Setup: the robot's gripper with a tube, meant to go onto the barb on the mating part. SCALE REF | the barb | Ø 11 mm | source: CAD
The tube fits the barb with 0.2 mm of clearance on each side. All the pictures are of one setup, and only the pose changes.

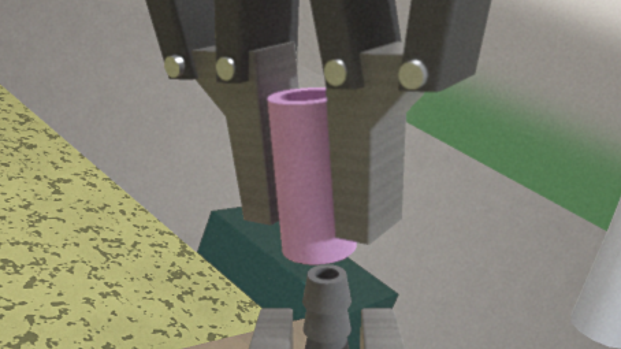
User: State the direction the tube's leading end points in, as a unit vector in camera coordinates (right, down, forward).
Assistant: [0.07, 0.96, 0.28]

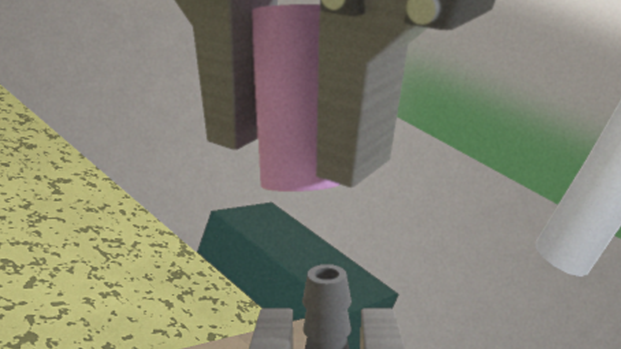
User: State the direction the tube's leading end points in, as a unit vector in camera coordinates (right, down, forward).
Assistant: [0.04, 0.99, 0.10]

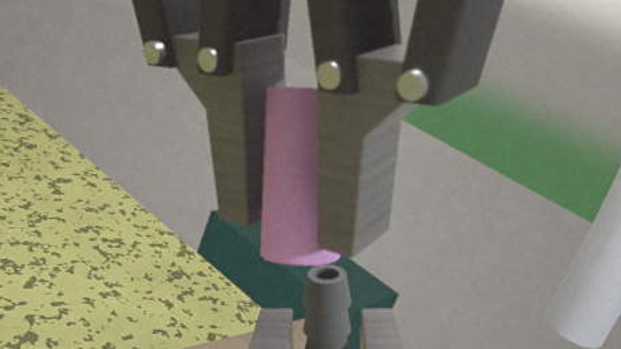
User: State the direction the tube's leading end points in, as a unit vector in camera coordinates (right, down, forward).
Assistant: [-0.04, 1.00, 0.06]

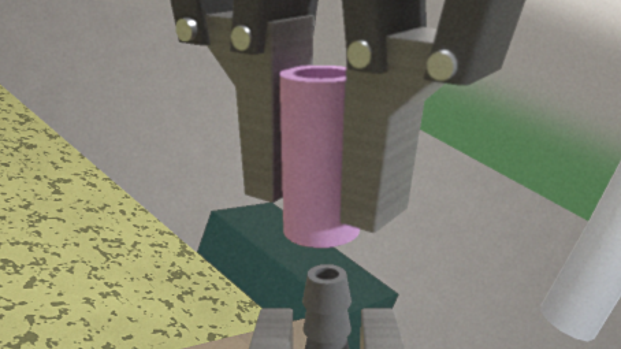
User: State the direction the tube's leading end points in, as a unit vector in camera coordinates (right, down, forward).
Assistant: [0.00, 0.95, 0.31]

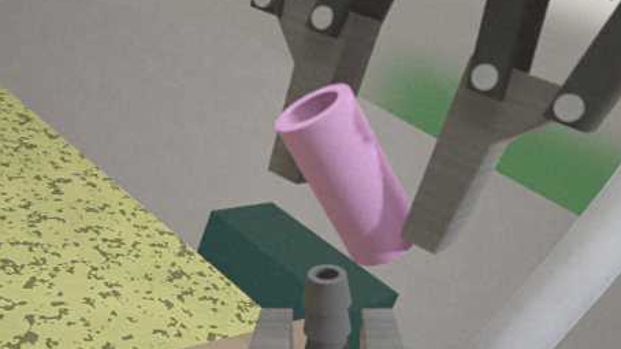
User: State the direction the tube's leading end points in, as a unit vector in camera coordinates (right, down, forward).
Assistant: [0.45, 0.81, 0.38]

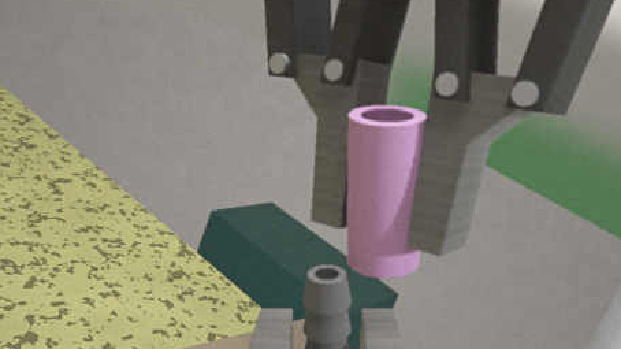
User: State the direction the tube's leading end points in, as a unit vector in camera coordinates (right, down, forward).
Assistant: [0.00, 0.95, 0.31]

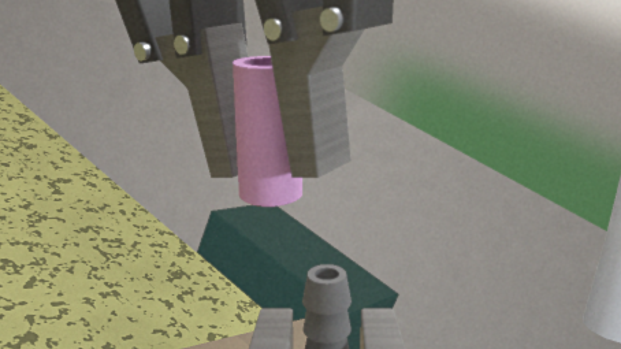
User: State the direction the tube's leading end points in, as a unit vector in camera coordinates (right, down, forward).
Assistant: [0.00, 0.95, 0.31]

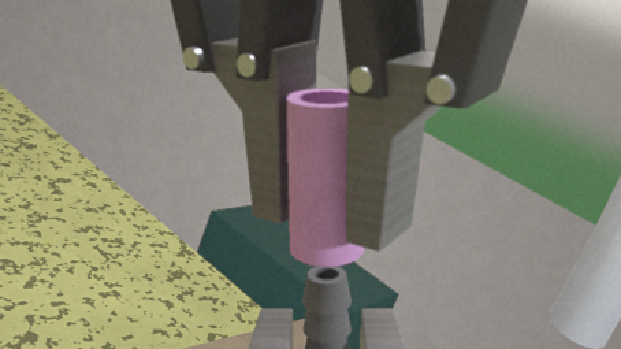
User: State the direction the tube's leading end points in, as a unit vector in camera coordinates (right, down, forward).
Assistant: [0.00, 0.95, 0.31]
